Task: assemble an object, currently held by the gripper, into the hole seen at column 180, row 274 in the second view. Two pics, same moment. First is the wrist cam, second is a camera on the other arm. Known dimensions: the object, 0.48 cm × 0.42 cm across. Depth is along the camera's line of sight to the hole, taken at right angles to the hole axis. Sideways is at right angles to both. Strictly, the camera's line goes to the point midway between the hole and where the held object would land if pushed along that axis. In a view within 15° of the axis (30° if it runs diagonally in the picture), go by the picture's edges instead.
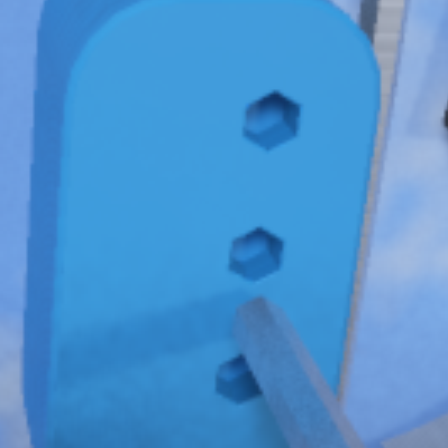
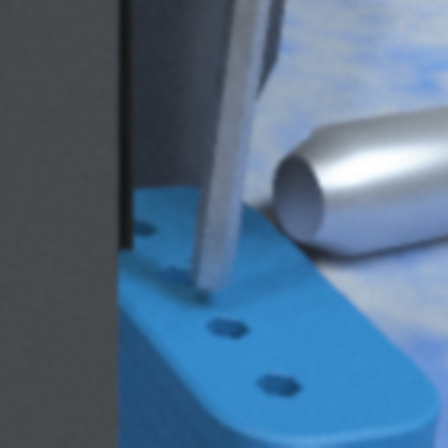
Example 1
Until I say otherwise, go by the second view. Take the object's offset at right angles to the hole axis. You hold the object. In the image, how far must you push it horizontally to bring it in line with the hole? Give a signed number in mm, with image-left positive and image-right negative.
+3.4 mm
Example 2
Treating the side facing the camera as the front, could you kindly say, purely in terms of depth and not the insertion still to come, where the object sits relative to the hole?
In front of it
